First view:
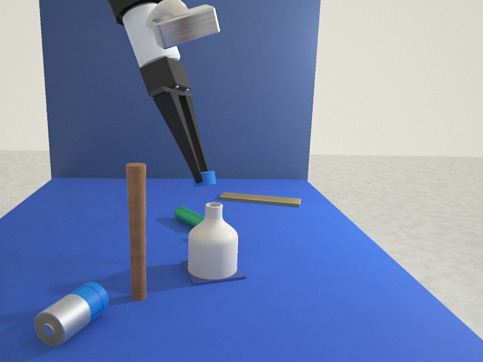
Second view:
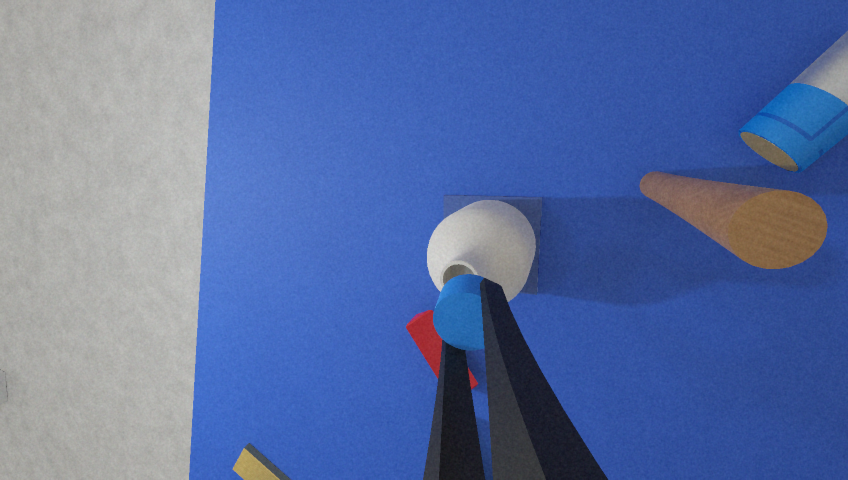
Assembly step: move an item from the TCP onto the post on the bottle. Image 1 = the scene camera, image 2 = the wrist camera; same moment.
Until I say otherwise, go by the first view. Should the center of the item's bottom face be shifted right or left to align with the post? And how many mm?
11.0 mm right

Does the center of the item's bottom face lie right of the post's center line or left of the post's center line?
left

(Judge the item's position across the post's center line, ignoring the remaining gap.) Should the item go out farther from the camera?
Yes

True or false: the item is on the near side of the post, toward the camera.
True

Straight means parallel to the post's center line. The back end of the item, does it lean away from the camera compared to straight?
Yes

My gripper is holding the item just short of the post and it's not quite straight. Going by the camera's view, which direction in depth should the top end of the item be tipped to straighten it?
Toward the camera

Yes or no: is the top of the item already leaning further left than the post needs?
yes

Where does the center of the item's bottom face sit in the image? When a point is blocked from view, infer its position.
[204, 184]

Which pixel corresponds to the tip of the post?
[213, 204]

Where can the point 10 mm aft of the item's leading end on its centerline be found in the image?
[203, 176]

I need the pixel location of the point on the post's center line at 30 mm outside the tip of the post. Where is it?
[214, 180]

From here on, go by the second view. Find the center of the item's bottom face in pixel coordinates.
[471, 301]

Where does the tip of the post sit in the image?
[459, 280]

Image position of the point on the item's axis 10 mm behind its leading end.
[468, 315]

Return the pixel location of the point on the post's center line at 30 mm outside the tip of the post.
[440, 302]

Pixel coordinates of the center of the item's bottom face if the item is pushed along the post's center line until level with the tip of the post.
[482, 283]

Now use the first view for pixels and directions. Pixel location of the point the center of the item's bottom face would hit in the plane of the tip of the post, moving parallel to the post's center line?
[204, 205]
